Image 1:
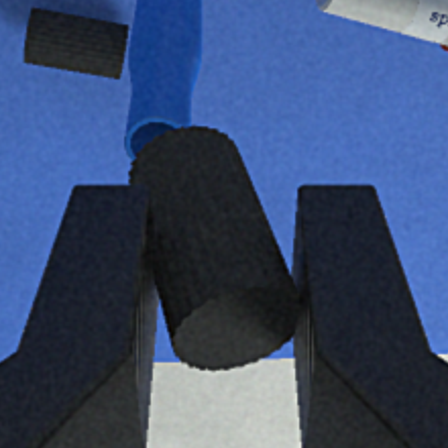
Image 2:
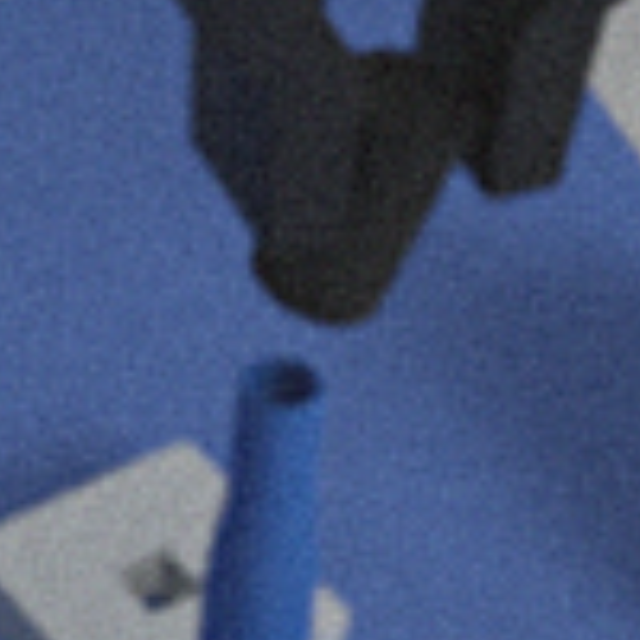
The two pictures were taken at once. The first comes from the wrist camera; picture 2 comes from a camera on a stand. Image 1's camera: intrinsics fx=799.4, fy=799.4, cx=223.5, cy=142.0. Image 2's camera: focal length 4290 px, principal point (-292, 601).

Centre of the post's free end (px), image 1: (157, 144)
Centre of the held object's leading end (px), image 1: (184, 169)
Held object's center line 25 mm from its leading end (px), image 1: (231, 305)
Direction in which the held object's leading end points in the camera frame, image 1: [-0.27, -0.66, 0.71]
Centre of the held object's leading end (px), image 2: (314, 279)
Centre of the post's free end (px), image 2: (282, 382)
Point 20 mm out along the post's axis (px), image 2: (296, 248)
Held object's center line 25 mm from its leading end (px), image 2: (397, 119)
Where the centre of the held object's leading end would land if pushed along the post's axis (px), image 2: (305, 356)
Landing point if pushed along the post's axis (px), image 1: (186, 126)
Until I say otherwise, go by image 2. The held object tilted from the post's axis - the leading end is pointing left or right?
Left
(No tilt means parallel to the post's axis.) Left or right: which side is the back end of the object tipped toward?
Right
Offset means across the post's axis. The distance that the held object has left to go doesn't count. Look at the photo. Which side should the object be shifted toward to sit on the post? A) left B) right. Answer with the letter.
A
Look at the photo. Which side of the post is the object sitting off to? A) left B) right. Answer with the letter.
B
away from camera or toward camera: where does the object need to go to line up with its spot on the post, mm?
toward camera, 5 mm
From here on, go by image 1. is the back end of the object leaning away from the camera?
yes
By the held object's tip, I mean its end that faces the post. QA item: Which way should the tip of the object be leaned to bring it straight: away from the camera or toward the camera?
The tip should be leaned 8° away from the camera.
